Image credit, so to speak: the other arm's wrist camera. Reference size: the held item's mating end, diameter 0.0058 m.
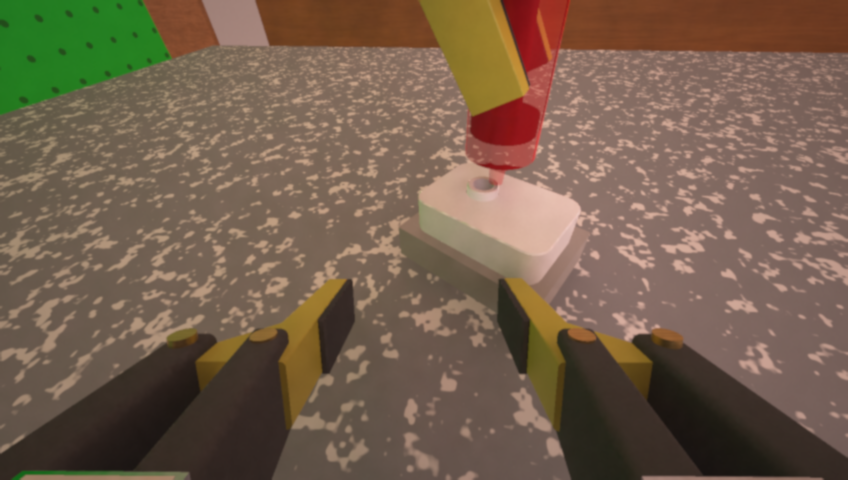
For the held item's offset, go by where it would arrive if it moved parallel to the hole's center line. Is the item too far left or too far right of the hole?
right
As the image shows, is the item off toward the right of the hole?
Yes
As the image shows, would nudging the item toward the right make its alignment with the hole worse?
Yes
